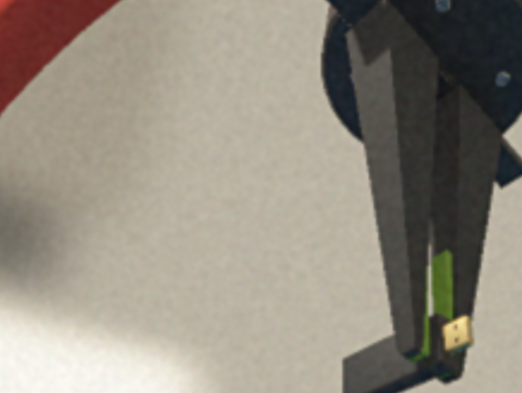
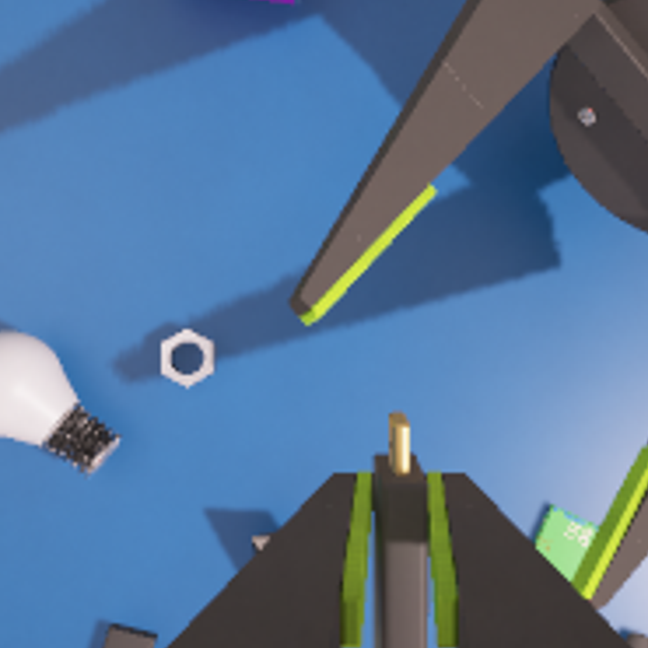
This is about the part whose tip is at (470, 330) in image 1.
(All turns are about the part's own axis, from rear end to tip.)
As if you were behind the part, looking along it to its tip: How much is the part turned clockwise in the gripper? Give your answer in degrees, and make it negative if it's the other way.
7
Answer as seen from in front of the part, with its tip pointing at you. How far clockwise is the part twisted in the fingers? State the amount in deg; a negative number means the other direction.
-7
